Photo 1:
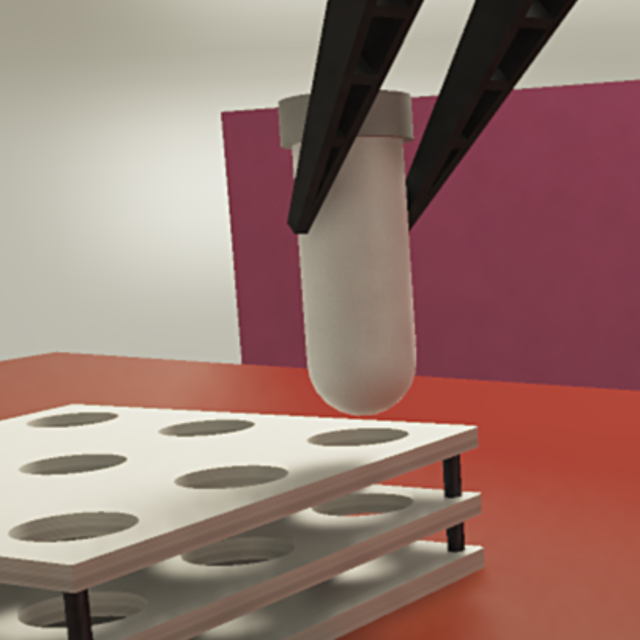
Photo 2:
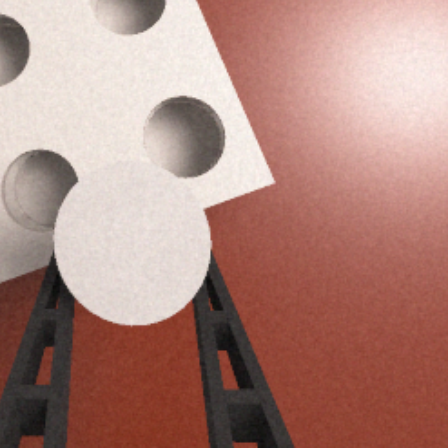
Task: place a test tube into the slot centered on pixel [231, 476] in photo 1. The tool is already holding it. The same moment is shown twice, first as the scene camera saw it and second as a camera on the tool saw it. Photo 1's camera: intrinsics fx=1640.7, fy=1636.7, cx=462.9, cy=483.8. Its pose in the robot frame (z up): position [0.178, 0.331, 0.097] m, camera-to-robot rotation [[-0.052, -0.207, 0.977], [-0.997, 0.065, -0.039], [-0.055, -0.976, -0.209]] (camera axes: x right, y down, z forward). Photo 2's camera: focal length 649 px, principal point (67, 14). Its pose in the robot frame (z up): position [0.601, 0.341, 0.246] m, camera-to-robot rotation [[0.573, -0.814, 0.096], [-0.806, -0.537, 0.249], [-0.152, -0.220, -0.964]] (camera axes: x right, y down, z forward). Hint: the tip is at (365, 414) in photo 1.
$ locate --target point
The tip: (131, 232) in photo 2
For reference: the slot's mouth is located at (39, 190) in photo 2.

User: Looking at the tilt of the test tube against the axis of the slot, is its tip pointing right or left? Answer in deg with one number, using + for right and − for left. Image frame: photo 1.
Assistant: 0

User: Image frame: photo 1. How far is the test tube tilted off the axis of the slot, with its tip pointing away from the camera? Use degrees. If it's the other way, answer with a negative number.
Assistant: -6

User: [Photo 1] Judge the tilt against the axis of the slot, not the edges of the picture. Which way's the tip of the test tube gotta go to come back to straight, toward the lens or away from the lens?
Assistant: Away

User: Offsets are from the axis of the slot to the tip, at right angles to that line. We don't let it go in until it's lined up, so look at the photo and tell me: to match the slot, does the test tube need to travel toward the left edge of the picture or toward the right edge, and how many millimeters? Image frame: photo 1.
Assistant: Toward the left edge, 33.6 mm

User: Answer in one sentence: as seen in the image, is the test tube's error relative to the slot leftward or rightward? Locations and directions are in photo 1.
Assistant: Its error is rightward.

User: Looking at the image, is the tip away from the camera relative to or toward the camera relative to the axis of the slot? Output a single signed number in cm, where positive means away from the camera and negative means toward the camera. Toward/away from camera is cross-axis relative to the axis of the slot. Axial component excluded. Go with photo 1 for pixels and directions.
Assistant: 0.63
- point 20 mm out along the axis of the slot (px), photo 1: (224, 395)
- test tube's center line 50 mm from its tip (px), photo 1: (351, 209)
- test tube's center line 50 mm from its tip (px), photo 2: (131, 236)
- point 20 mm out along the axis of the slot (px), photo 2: (27, 192)
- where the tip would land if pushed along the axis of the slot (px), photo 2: (133, 229)
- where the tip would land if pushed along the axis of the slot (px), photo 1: (368, 461)

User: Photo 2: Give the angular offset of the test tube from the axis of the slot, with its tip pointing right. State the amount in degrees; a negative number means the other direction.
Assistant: -3

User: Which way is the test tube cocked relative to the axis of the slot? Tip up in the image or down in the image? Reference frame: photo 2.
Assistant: down

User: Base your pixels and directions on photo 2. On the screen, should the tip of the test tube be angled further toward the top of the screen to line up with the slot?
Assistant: Yes
